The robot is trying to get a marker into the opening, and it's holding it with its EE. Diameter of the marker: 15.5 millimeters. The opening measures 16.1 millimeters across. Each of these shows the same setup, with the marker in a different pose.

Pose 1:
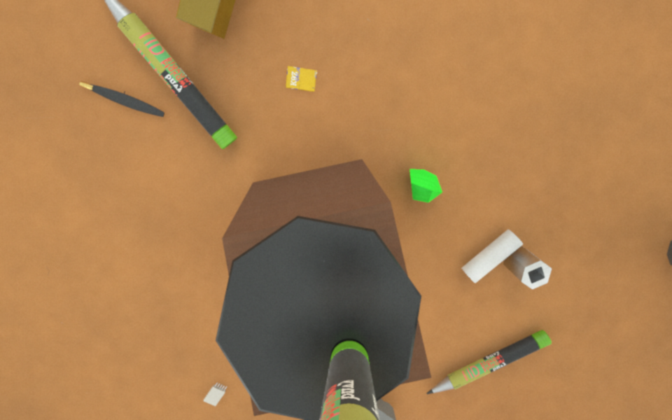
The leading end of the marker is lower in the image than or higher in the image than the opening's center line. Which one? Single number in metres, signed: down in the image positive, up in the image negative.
-0.0002

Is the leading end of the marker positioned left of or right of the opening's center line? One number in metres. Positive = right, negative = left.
0.0001

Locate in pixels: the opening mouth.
(349, 357)

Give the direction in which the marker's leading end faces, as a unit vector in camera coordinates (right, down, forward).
[0.03, 0.11, 0.99]

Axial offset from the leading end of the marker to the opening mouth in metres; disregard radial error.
Hard to tell when looking along the axis: probably 0.0000 to 0.0070 m. A side view would settle it.

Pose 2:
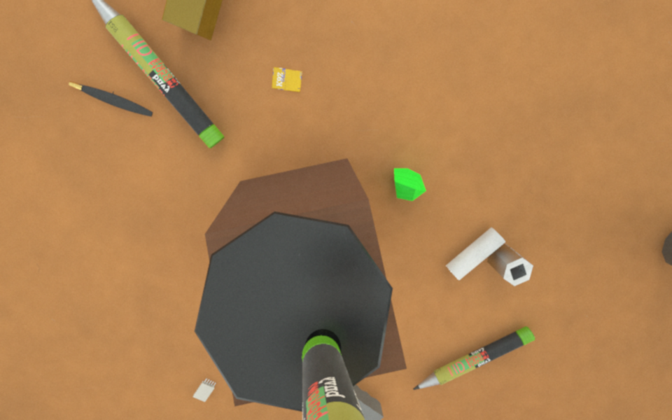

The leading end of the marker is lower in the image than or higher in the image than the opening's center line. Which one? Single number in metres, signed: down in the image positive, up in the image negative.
0.0002

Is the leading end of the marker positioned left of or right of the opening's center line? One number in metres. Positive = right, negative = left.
-0.0002

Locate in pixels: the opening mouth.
(322, 347)

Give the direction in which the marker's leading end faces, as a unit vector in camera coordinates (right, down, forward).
[-0.10, 0.08, 0.99]

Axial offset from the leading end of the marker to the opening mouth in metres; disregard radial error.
Hard to tell when looking along the axis: probably 0.0000 to 0.0140 m. A side view would settle it.

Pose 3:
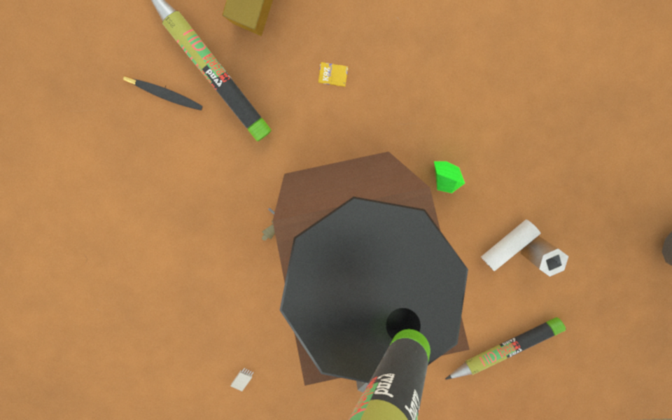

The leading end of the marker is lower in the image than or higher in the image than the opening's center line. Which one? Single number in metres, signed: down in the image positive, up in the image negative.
0.0052

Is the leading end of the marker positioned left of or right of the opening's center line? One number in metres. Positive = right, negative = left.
-0.0004

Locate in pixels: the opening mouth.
(403, 325)

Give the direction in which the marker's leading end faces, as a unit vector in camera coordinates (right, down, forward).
[0.29, 0.04, 0.96]

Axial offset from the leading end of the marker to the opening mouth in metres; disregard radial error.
Hard to tell when looking along the axis: probably 0.0060 to 0.0250 m. A side view would settle it.

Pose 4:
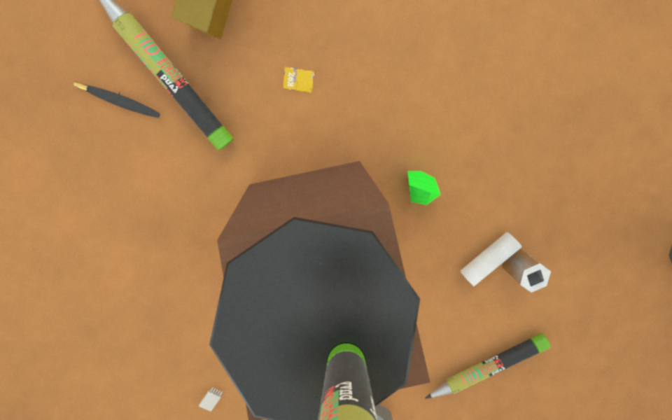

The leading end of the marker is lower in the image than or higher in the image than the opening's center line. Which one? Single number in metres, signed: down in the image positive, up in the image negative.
-0.0001

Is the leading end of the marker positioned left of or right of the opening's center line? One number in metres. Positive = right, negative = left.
0.0000

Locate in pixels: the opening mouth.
(346, 362)

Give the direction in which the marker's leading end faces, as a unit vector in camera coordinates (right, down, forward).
[0.01, 0.12, 0.99]

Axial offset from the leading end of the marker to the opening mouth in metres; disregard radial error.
Hard to tell when looking along the axis: probably 0.0000 to 0.0030 m. A side view would settle it.

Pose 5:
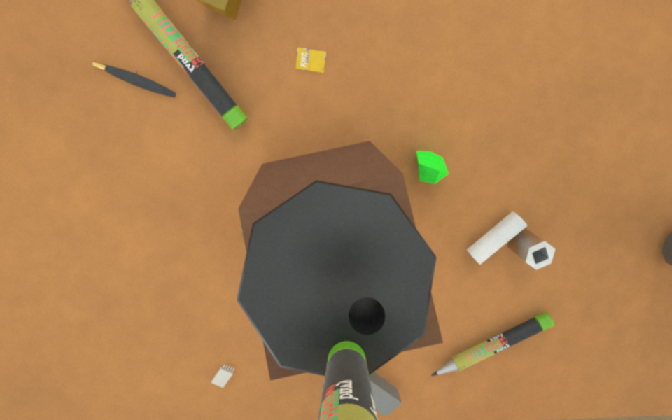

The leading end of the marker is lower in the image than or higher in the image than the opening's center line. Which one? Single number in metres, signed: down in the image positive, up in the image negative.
0.0166

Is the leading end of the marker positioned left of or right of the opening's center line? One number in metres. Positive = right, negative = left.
-0.0089

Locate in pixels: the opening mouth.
(366, 316)

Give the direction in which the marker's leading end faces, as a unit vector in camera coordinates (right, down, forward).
[0.01, 0.11, 0.99]

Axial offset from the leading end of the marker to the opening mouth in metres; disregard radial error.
Hard to tell when looking along the axis: probably 0.0000 to 0.0110 m. A side view would settle it.

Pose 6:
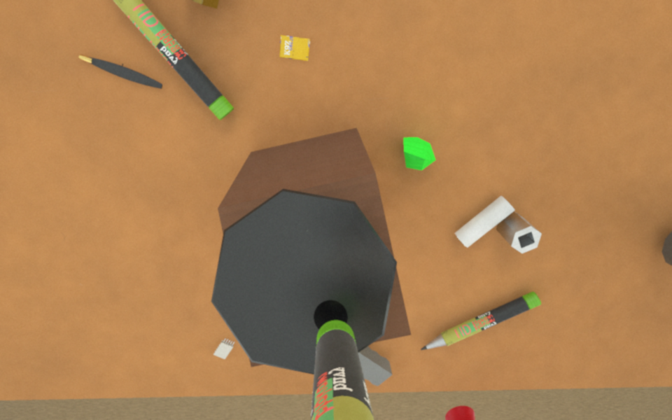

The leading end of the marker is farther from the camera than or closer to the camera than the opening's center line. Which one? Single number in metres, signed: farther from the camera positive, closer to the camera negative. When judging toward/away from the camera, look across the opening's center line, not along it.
0.0024

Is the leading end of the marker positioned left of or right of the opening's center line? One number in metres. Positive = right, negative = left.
0.0042

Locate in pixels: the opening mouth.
(330, 317)

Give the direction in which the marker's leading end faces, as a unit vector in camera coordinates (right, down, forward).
[-0.04, 0.01, 1.00]

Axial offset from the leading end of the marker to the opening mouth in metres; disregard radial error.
Hard to tell when looking along the axis: probably 0.0050 to 0.0240 m. A side view would settle it.

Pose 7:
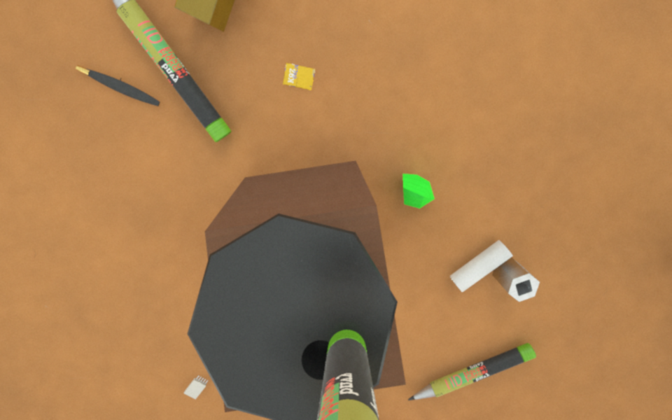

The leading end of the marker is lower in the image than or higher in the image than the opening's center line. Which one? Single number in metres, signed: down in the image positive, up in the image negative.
-0.0053

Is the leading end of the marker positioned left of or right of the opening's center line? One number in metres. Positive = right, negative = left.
0.0111

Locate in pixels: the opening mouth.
(320, 359)

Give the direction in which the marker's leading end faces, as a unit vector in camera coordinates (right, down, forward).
[0.02, 0.06, 1.00]

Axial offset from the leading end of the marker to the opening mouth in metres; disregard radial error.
Hard to tell when looking along the axis: probably 0.0000 to 0.0060 m. A side view would settle it.

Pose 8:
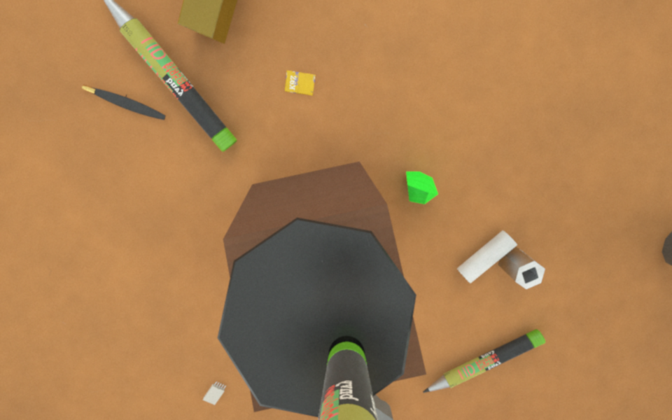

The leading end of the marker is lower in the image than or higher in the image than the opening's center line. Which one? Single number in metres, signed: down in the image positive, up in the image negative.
0.0000

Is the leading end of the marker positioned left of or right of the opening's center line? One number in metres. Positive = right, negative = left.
0.0000

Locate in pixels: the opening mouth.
(346, 354)

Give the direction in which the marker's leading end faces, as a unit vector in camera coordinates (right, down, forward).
[0.01, 0.11, 0.99]

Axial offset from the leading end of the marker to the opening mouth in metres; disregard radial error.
Hard to tell when looking along the axis: probably 0.0000 to 0.0130 m. A side view would settle it.
